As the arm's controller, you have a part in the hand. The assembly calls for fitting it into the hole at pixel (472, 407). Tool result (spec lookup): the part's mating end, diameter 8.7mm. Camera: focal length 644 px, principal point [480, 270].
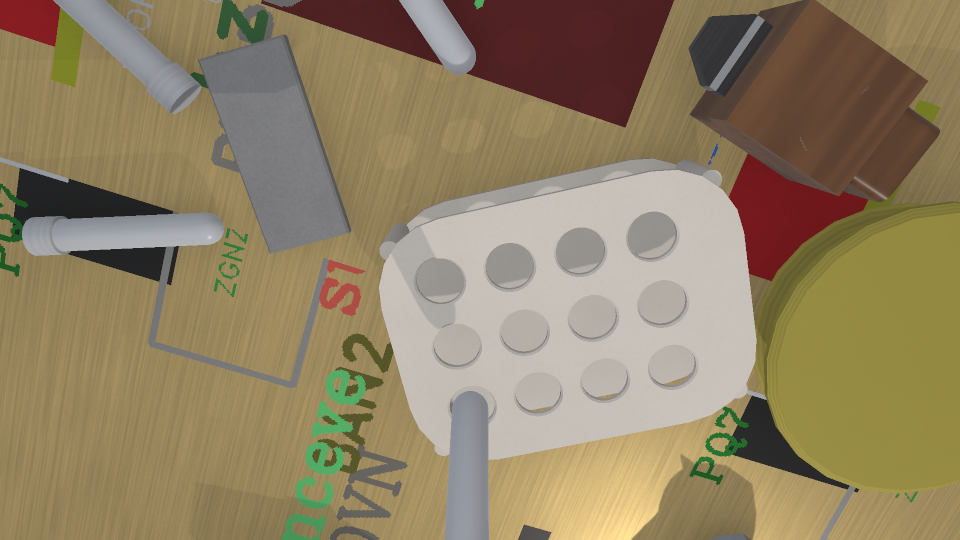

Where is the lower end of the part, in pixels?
[470, 396]
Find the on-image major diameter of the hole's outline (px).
45 px
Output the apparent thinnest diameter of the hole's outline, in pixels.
41 px
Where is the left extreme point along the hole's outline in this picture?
[449, 406]
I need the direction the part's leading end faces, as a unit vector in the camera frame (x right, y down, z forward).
[0.01, -0.59, 0.81]
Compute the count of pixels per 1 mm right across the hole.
3.9
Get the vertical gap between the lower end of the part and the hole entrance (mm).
8 mm
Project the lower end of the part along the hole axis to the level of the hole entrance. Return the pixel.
[471, 380]
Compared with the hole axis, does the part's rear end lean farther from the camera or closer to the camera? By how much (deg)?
farther, 19.6 deg
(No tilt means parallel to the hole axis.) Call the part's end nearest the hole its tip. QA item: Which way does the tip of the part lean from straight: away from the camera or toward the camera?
The tip leans 19.6° toward the camera.
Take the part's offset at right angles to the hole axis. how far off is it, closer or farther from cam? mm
closer, 8 mm
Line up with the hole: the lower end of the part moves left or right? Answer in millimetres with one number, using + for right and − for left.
1
